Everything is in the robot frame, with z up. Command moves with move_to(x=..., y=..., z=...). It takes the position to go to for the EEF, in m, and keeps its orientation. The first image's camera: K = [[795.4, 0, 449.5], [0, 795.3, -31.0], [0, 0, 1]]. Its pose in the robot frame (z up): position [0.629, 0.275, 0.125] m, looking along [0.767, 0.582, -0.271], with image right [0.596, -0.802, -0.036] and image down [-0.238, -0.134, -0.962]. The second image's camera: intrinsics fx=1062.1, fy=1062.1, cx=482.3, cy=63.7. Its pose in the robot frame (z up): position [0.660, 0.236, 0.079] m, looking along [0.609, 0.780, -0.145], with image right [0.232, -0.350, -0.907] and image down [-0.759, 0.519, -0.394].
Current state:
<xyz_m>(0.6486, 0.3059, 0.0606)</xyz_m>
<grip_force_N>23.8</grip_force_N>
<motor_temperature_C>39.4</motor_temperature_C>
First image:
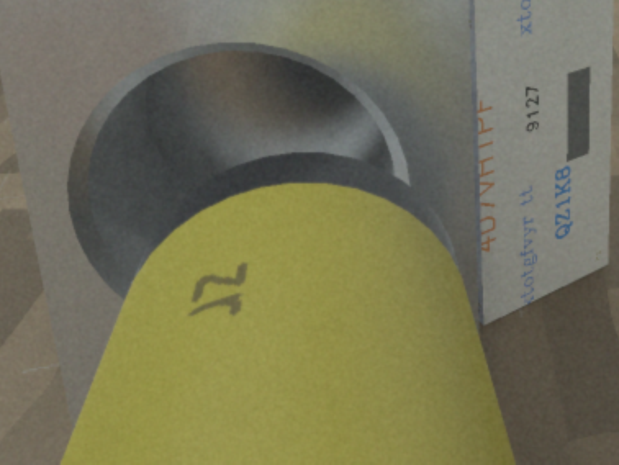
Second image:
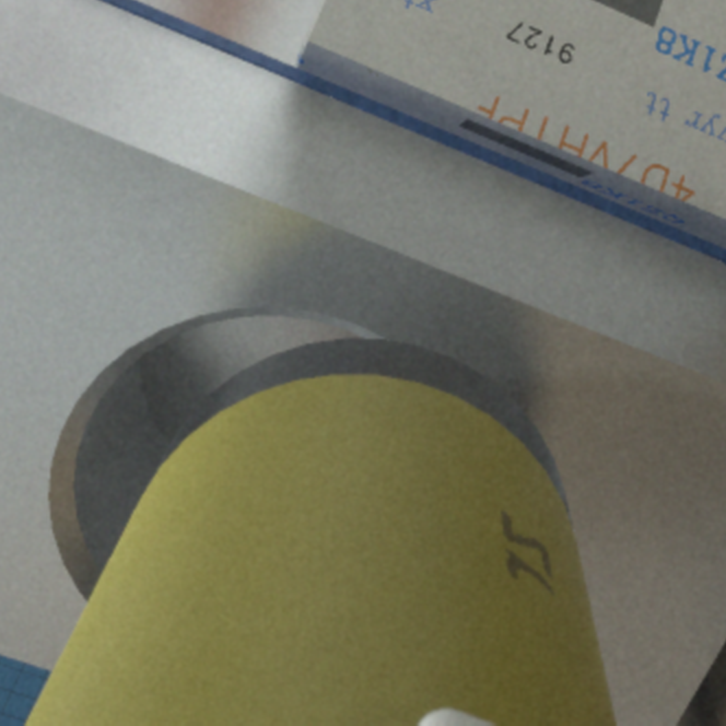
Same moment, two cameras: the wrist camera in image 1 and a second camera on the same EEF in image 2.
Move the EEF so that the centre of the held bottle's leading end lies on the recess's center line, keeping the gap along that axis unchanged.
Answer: move_to(x=0.6429, y=0.3125, z=0.0683)
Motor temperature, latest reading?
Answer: 39.4 C
